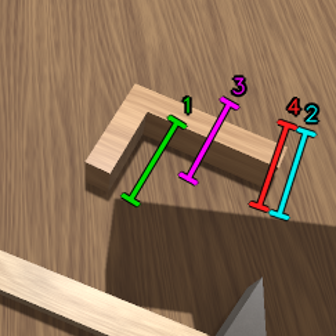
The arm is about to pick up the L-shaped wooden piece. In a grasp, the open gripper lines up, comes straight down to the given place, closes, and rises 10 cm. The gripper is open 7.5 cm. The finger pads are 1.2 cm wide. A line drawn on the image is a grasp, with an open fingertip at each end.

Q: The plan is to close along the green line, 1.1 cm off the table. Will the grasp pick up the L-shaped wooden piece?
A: No
